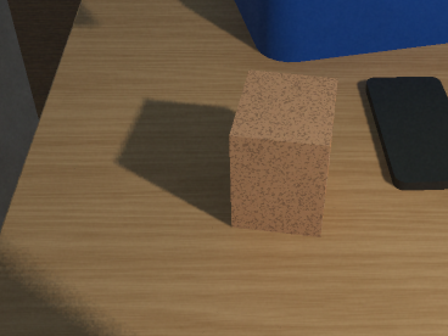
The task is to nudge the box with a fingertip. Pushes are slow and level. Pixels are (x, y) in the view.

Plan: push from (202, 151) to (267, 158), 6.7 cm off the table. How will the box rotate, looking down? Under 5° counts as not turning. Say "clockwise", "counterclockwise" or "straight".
counterclockwise

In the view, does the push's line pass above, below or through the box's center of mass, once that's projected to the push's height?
Below it
